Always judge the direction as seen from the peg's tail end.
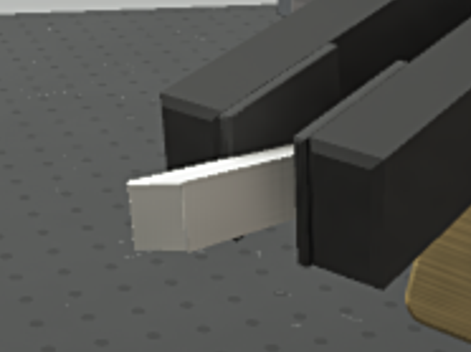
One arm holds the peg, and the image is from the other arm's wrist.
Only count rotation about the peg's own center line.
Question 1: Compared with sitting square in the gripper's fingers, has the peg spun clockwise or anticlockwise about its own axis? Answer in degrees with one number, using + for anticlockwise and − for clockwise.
-16

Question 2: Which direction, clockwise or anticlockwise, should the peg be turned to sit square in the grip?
Anticlockwise
